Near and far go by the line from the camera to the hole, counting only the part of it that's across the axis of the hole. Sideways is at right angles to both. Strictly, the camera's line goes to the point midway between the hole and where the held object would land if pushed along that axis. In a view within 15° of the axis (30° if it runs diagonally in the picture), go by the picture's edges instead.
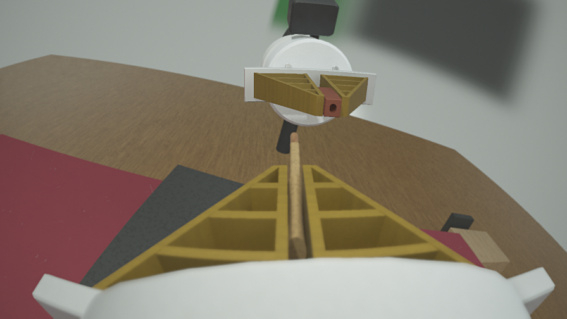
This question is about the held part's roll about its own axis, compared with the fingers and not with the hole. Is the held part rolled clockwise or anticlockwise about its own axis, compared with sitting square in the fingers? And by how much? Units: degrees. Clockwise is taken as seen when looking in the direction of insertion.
Can't tell exactly from this view: somewhere between 14 deg clockwise and 16 deg anticlockwise. I'd look again from closer, or from another side.

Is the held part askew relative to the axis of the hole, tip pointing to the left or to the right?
Right

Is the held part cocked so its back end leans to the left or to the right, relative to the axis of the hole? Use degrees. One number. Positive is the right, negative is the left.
-4

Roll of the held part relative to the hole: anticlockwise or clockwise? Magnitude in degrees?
Can't tell exactly from this view: somewhere between 11 deg clockwise and 18 deg anticlockwise. A closer look or another angle would help.

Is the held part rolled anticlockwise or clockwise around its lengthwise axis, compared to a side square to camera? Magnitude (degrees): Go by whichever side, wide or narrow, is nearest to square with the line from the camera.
Unclear from this view: somewhere between 20 deg clockwise and 9 deg anticlockwise. I'd look again from closer, or from another side.

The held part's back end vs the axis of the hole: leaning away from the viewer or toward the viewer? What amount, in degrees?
Away, 3 deg
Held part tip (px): (294, 136)
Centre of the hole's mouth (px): (333, 108)
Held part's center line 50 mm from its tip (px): (295, 222)
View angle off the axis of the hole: 20 deg
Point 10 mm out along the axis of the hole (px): (336, 114)
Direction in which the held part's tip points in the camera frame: [0.03, -0.52, 0.85]
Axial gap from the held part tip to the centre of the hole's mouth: 0.0261 m
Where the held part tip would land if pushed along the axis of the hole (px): (291, 117)
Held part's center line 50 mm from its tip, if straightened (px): (304, 211)
